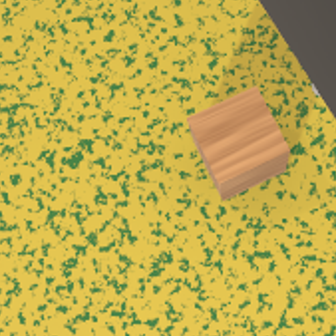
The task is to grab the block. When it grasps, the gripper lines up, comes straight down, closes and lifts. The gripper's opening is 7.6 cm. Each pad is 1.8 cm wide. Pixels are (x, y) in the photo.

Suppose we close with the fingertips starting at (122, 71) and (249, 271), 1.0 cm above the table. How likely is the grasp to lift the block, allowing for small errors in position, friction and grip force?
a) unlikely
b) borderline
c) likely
b
